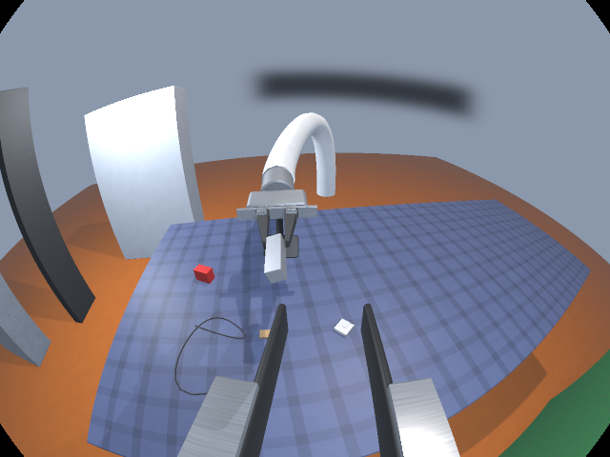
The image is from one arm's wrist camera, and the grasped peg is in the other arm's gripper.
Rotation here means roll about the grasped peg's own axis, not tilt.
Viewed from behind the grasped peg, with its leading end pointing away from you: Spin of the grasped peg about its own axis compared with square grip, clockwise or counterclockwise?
Clockwise
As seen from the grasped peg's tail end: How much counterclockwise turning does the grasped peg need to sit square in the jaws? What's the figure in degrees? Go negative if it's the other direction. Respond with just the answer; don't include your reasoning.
17.0
